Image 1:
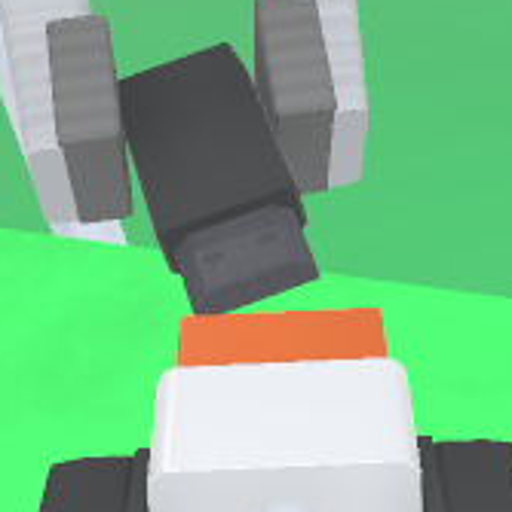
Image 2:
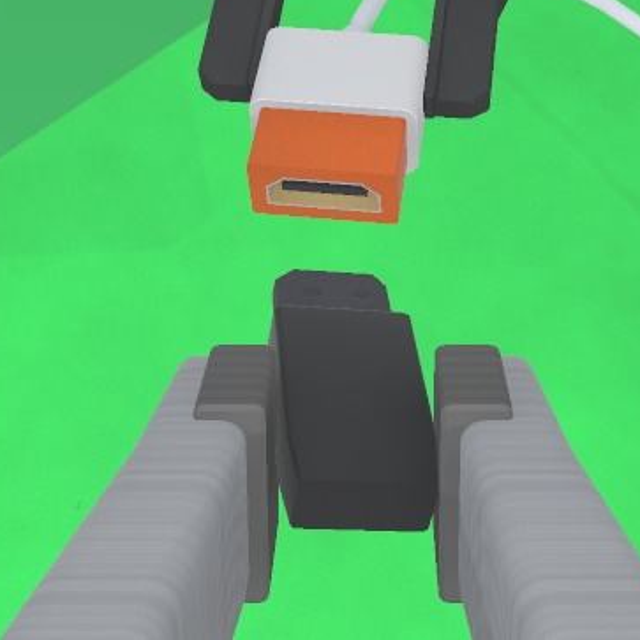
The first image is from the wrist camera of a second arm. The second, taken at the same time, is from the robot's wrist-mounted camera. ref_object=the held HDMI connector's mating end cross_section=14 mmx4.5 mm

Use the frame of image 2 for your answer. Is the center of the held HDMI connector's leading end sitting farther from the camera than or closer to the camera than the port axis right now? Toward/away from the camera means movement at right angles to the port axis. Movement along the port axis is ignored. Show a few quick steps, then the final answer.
Image 2: tip at (330, 284), port at (323, 194)
Image 1: tip at (255, 289), port at (282, 354)
Let g be the gap along the axis, d the offset away from image 2's camera, and s the offset to the right in image 2
s ≈ 3.0 mm
In image 2 it looks 10.8 mm out along the axis: 0.78 g + 0.63 d - 0.01 s = 10.8
In image 1 it looks 6.9 mm out along the axis: 0.59 g - 0.79 d - 0.16 s = 6.9
Solving: g = 13.4 mm, d = 0.6 mm
So: farther
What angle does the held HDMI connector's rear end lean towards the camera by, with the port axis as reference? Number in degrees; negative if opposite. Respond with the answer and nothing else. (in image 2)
16
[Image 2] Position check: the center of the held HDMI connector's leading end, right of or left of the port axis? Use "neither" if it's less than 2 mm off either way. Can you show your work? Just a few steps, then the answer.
Tip at (330, 284), port at (323, 194)
Gap along the axis ≈ 13.4 mm
Pushed straight in, it lands at (345, 201)
Its miss has a component of 22.8 px right
Scale that way ≈ 7.71 px/mm
Offset = 22.8 / 7.71 = 3.0 mm
So: right
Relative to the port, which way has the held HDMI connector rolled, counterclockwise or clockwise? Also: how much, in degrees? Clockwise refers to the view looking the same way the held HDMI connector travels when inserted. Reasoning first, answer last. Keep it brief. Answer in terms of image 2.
Across its tip, its midline runs from (274, 280) to (385, 288)
Matched to the port, that would run from (273, 290) to (386, 278)
So it's rolled about 12° clockwise
So: clockwise, 12°
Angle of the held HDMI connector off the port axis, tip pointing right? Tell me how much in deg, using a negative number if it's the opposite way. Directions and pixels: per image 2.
-12
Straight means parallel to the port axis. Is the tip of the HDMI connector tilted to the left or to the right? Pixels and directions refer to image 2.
The tip is tilted to the left.
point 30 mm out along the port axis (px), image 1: (279, 199)
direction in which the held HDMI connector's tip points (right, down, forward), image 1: [0.27, 0.61, -0.74]
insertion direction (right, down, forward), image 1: [0.01, 0.44, -0.90]
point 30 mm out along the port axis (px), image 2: (285, 391)
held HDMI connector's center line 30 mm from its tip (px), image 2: (357, 462)
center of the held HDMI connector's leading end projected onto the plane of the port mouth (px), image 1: (254, 365)
